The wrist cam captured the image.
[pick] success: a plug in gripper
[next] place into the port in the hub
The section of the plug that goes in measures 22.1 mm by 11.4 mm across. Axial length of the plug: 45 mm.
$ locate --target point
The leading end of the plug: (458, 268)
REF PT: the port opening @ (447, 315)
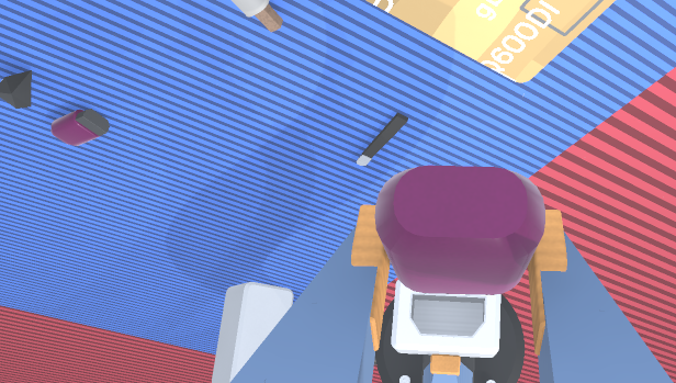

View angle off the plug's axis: 13°
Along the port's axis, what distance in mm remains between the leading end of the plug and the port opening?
Unclear from nearly end-on: about 51 to 72 mm. A look from the side would help.
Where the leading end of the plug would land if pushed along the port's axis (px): (457, 311)
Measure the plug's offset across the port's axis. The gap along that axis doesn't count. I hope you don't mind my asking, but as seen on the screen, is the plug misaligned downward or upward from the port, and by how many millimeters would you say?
Upward, 1.2 mm
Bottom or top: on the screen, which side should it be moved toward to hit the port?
bottom
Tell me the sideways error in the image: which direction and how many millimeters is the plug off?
Right, 3.2 mm
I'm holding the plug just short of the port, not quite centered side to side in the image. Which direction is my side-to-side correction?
Leftward.
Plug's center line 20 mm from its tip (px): (459, 244)
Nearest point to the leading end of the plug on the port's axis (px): (444, 273)
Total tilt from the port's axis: 0°
